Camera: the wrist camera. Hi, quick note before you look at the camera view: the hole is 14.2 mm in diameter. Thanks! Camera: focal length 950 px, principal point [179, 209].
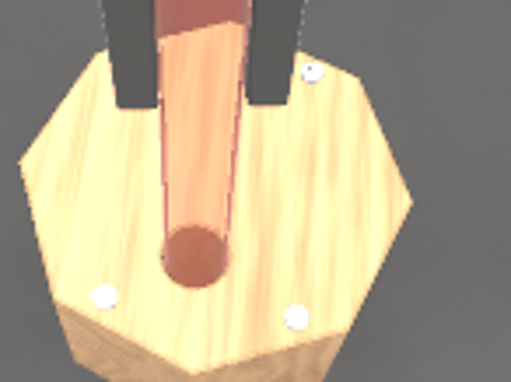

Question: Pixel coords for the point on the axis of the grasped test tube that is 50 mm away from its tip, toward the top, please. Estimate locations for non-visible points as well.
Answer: [199, 123]

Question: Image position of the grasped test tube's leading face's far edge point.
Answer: [197, 235]

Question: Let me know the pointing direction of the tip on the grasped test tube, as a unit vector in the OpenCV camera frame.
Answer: [0.00, 0.48, 0.87]

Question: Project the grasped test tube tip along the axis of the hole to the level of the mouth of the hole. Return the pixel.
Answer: [195, 269]

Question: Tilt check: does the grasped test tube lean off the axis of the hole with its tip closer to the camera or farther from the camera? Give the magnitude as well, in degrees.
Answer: Closer, 4 degrees

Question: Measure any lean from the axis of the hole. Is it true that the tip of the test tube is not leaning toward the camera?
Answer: No

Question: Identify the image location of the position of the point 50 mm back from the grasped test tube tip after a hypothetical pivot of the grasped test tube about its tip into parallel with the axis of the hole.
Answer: [201, 140]

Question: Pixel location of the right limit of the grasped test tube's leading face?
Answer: [223, 261]

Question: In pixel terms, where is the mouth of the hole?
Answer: [195, 255]

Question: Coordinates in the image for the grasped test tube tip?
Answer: [195, 260]

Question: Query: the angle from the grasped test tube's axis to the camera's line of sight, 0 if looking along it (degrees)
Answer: 26 degrees

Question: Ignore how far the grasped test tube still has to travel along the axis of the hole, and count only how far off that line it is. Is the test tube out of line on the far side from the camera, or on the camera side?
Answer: On the camera side, 3.1 mm.

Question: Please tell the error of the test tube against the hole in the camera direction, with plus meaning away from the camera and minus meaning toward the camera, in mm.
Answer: -3.1 mm
